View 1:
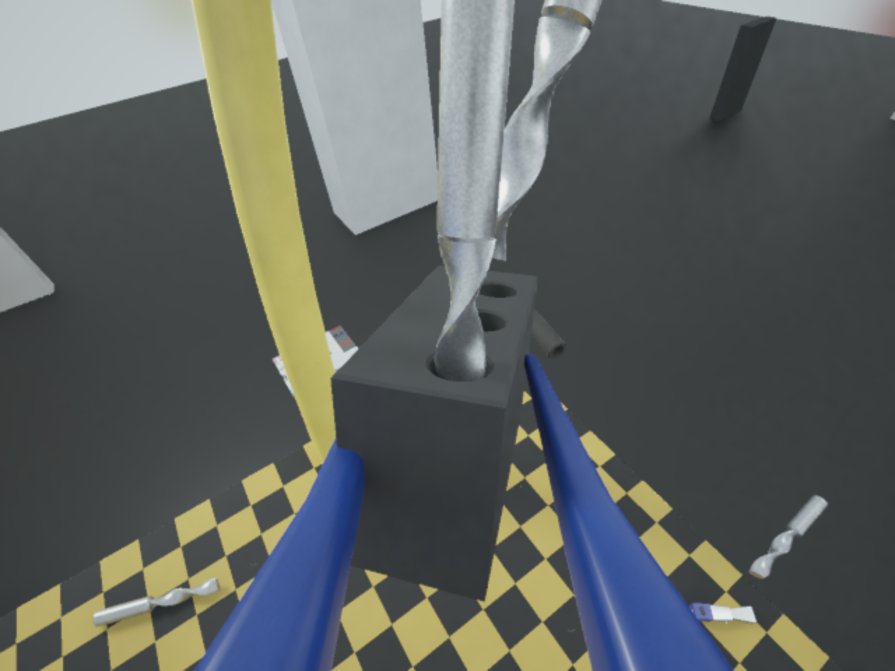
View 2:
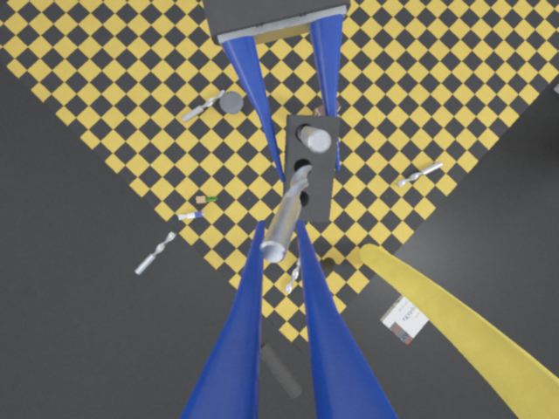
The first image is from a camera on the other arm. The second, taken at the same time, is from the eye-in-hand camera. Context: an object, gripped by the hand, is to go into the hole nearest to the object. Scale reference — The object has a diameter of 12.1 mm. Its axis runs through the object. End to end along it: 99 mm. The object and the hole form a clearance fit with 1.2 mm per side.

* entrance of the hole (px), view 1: (481, 319)
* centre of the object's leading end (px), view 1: (485, 254)
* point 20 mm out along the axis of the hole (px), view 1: (486, 251)
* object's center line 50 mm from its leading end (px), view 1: (557, 47)
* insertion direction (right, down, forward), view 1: [-0.03, 0.90, 0.44]
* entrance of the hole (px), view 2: (302, 167)
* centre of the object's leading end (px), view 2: (305, 169)
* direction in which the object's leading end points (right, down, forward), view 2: [0.22, -0.49, 0.84]
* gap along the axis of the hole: 19.6 mm
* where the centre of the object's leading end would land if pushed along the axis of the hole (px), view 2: (302, 165)
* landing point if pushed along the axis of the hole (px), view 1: (481, 322)
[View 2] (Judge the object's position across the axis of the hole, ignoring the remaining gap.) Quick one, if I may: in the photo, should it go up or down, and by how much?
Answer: Down, 2.0 mm
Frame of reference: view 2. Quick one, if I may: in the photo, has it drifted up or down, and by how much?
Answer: Up, 2.0 mm
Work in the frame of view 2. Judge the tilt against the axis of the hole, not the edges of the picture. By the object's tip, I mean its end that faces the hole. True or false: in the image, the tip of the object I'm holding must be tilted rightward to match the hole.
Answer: False
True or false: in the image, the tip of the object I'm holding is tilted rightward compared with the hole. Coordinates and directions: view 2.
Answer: True
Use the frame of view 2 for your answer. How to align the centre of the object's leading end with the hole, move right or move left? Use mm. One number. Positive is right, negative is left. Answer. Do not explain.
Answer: 0.2
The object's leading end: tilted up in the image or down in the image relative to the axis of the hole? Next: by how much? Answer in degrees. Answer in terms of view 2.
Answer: up, 11.5 deg
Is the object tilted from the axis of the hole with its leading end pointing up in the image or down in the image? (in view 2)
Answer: up
